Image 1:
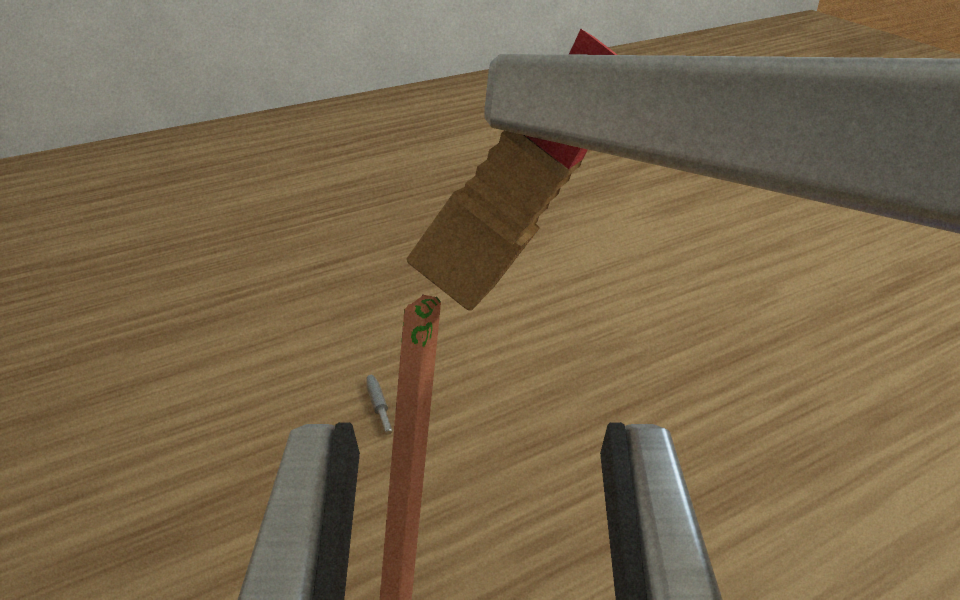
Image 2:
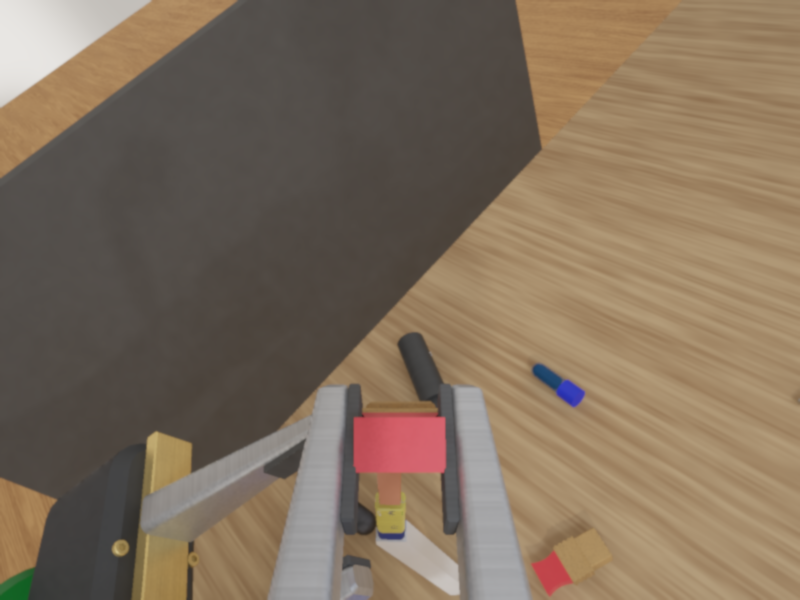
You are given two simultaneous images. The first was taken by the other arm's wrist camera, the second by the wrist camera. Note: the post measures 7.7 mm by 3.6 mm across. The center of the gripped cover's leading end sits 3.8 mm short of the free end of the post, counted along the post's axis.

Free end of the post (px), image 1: (423, 300)
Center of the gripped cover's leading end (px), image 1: (451, 274)
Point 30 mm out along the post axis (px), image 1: (441, 101)
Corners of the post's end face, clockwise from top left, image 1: (407, 304), (422, 293), (438, 296), (424, 307)
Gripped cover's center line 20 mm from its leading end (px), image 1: (527, 172)
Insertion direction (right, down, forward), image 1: [-0.11, 0.95, 0.28]
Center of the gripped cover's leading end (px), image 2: (401, 425)
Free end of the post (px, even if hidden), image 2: (386, 421)
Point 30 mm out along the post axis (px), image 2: (384, 362)
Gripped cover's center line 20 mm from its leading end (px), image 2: (400, 433)
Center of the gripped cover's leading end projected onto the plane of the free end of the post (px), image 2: (401, 431)
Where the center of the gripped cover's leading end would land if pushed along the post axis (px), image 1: (449, 297)

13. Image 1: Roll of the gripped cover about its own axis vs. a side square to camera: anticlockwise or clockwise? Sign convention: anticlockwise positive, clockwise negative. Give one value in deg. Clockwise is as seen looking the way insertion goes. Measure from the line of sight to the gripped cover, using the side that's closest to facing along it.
-5

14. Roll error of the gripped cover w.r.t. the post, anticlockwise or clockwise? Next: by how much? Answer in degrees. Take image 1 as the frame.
1° anticlockwise

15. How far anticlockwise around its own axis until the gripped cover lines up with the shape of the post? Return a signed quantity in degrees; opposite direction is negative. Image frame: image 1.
-1

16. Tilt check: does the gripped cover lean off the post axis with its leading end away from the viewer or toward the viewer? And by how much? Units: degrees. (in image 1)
9° away

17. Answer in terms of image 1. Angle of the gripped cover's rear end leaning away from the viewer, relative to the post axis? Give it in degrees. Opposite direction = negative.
-9

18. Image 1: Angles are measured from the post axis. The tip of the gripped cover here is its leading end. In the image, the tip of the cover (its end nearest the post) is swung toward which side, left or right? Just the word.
left

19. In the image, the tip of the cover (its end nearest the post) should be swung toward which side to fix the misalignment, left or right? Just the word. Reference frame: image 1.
right

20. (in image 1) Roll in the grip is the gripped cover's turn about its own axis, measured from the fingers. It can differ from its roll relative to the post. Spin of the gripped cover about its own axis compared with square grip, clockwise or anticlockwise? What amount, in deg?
0°

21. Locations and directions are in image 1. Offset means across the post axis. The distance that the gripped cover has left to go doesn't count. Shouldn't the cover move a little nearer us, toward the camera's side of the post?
Yes

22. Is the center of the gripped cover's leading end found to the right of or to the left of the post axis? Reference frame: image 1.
Right

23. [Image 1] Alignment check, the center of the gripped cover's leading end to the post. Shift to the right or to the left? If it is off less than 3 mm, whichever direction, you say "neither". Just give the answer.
Left

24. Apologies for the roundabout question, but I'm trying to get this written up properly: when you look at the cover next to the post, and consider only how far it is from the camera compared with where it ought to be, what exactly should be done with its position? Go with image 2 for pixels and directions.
Move it farther from the camera
